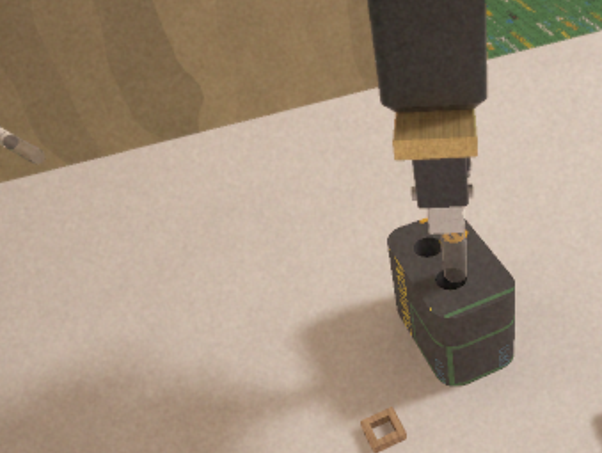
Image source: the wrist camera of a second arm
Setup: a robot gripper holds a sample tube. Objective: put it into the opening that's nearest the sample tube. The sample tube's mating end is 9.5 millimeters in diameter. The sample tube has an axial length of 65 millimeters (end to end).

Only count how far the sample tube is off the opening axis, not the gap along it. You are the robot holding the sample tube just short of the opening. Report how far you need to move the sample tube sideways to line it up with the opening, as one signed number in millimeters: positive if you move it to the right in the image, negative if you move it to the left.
-1.9 mm

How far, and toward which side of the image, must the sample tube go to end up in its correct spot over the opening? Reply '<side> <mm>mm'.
left 1.9mm

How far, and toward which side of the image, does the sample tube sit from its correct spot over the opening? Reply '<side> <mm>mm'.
right 1.9mm
